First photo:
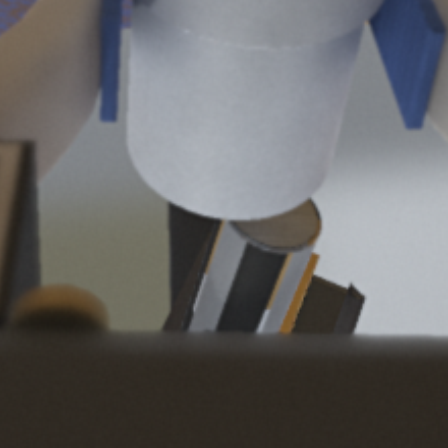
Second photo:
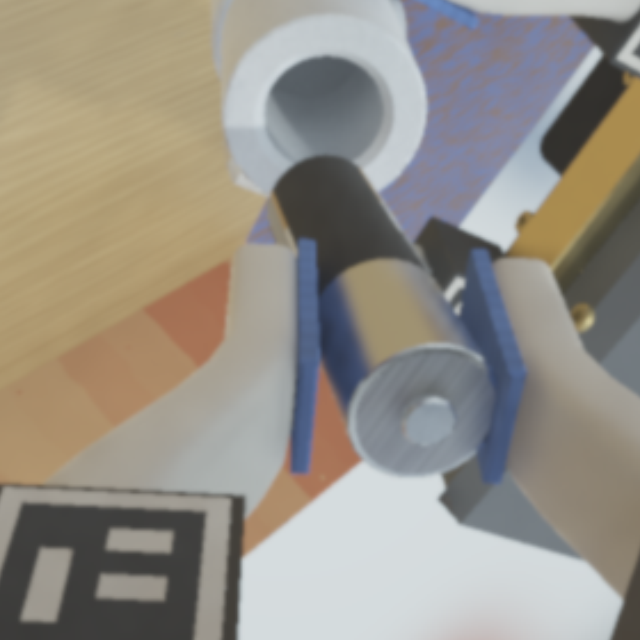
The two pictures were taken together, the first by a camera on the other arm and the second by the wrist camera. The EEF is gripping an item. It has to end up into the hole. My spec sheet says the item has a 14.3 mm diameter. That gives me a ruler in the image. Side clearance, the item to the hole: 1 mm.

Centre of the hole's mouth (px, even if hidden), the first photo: (229, 140)
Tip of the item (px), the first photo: (272, 210)
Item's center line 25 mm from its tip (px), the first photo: (231, 320)
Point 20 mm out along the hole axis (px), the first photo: (216, 234)
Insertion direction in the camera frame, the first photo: [0.05, -0.78, -0.62]
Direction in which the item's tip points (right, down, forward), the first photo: [0.19, -0.80, -0.57]
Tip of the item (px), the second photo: (321, 207)
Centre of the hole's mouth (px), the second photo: (324, 118)
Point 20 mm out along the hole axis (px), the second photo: (338, 185)
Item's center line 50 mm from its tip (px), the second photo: (426, 415)
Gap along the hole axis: 11 mm
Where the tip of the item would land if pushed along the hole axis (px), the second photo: (314, 168)
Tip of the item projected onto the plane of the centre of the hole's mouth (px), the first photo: (283, 155)

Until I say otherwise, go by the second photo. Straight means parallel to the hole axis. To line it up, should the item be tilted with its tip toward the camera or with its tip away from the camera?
Tilt it 4.4° with its tip toward the camera.

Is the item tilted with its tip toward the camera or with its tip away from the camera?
It's tilted 4.4° with its tip away from the camera.

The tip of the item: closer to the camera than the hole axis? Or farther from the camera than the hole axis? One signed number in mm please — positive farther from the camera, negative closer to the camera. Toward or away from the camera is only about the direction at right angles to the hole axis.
+7

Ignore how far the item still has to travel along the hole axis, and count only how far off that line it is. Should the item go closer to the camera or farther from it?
Closer

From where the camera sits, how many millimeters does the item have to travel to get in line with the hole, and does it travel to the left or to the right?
3 mm, to the right

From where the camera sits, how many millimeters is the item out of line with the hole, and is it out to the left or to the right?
3 mm, to the left
